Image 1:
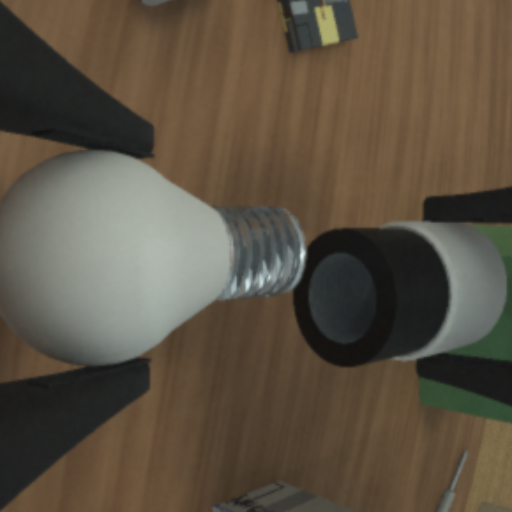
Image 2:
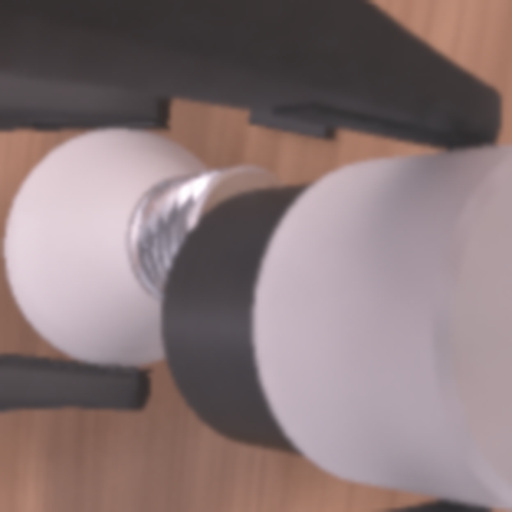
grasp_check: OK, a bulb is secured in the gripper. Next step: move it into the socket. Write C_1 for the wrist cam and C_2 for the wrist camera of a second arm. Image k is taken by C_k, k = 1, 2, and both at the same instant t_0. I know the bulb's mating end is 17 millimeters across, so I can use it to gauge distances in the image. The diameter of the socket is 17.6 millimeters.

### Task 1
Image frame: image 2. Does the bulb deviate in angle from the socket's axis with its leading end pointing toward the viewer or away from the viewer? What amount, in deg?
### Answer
toward, 3°
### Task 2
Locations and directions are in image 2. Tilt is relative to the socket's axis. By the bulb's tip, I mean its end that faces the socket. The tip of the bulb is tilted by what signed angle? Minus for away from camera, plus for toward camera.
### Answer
+3°
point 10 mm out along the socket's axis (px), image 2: (220, 315)
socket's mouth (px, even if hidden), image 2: (270, 317)
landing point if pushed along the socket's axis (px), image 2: (313, 233)
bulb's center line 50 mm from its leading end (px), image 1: (13, 260)
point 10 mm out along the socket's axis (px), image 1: (304, 302)
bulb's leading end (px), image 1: (278, 251)
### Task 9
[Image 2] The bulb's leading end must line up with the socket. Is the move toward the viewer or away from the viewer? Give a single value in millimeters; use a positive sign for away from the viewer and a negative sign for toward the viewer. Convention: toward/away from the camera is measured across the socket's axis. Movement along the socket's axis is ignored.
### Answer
-6
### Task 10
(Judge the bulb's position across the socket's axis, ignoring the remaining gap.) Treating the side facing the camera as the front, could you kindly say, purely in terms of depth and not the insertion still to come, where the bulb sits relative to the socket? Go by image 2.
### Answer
Behind it
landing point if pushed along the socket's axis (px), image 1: (322, 249)
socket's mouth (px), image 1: (341, 298)
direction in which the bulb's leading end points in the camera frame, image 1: [0.85, -0.01, 0.53]
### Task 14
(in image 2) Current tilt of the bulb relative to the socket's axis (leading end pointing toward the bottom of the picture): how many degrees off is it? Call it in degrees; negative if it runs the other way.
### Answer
-1
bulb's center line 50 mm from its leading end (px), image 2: (86, 250)
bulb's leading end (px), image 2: (252, 236)
